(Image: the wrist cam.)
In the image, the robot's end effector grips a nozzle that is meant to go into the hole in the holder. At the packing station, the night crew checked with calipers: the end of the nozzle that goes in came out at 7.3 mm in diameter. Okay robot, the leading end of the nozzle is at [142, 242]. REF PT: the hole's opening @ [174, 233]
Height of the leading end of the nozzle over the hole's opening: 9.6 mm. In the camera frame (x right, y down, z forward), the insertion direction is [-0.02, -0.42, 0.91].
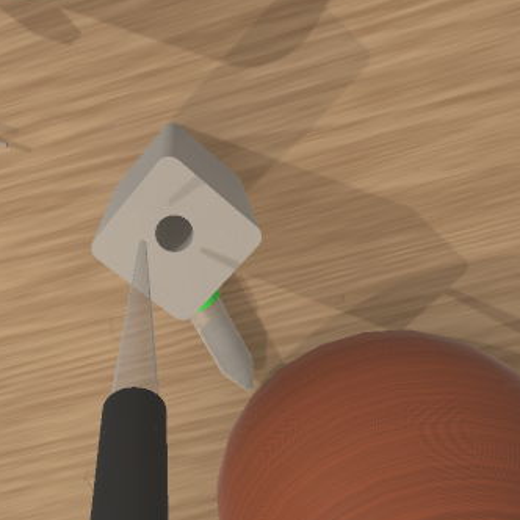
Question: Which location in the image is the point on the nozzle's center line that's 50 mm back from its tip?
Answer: [135, 396]
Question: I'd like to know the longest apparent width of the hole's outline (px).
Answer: 38 px
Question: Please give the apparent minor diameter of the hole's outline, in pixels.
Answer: 37 px
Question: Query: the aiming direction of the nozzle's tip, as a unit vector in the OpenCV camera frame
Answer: [-0.05, -0.55, 0.83]
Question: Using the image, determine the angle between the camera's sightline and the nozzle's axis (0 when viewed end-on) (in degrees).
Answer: 27 degrees
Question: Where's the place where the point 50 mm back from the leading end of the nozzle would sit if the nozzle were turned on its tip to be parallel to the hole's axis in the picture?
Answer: [122, 353]
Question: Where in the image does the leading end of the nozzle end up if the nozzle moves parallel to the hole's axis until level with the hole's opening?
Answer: [145, 229]
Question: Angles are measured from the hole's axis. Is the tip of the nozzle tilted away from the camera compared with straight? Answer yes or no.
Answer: no
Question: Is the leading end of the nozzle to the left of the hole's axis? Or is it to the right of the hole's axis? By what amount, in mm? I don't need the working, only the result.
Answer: Left, 6.7 mm
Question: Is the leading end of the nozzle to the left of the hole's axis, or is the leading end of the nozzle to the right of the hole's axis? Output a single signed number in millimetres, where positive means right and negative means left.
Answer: -6.7
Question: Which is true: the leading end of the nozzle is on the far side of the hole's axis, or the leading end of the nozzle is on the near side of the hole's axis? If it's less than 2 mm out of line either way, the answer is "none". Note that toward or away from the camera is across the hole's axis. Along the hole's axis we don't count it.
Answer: none
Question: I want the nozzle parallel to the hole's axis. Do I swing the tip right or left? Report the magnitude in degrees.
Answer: Right, 3 degrees
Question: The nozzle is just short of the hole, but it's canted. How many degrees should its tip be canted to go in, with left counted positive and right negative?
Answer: -3°
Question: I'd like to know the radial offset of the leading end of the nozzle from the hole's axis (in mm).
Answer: 6.7 mm
